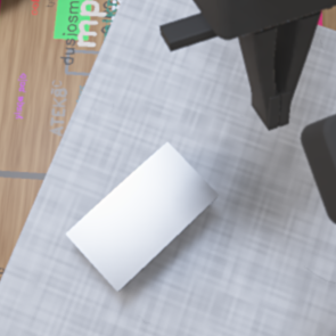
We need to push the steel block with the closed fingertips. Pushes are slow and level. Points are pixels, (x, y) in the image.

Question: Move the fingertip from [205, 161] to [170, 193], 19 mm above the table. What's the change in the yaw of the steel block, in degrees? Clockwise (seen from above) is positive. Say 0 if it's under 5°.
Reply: 0
